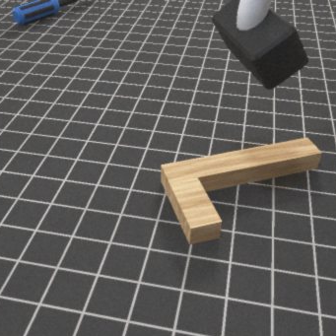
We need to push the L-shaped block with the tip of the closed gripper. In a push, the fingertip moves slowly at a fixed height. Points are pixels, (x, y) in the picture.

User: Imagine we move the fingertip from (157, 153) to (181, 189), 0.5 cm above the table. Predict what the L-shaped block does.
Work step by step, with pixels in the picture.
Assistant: In the picture, it goes mostly down.
The center of mass is at (229, 177).
The push's line passes left of the center of mass.
Pushing down, left of the center of mass, turns it counterclockwise.
Answer: It slides, and turns counterclockwise by about 20° (seen from above).
